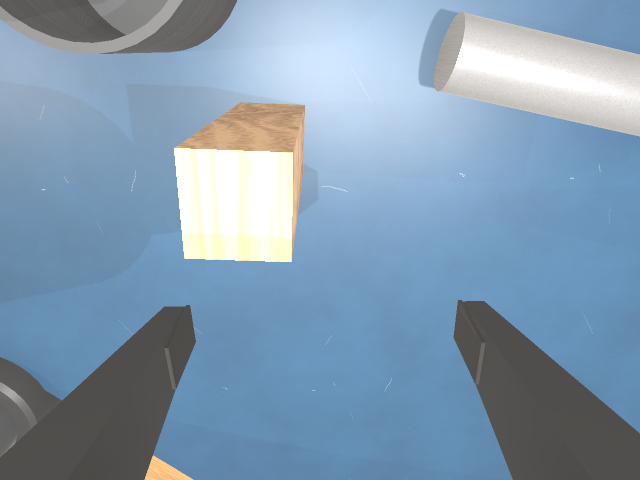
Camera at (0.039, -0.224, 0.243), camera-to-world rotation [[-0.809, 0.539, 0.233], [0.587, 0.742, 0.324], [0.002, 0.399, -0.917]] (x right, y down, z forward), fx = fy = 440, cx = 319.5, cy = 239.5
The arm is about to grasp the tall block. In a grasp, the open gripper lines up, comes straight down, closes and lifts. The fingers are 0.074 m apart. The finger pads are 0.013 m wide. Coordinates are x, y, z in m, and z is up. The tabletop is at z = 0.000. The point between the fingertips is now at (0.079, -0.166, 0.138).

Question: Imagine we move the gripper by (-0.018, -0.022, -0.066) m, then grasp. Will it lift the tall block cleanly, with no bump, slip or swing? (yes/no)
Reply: no

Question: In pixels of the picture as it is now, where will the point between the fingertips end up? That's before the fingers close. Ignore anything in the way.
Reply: (327, 165)
